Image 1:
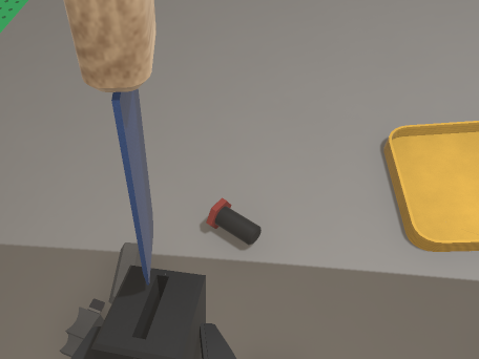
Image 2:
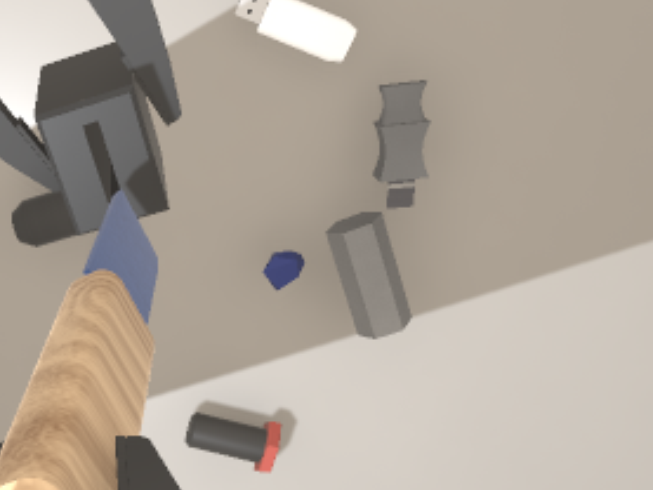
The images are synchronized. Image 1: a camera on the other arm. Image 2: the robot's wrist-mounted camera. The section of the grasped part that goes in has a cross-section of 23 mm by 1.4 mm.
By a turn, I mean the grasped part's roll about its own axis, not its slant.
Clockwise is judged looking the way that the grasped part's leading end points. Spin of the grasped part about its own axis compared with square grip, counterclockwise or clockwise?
counterclockwise
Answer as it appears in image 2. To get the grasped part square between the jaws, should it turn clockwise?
yes
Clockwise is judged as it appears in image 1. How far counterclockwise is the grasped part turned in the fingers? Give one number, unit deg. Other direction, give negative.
26
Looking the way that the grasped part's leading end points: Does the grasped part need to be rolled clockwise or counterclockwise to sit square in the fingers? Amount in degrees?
26° clockwise
